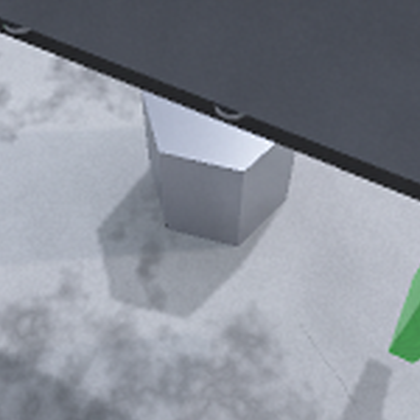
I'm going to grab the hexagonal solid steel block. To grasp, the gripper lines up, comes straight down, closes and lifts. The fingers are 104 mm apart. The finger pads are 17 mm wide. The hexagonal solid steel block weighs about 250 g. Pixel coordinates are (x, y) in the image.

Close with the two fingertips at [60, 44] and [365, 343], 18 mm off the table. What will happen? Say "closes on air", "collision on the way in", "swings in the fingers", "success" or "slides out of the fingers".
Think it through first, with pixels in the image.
Way in: clear.
The fingers overlap it by 21 mm from their tips.
Width at the pads: 31 mm
Once gripped, the pads press on it head-on.
Weight: about 250 g
Center of mass: [218, 145], 10 mm horizontally from the middle of where it's gripped
The pads can hold that.
Answer: success
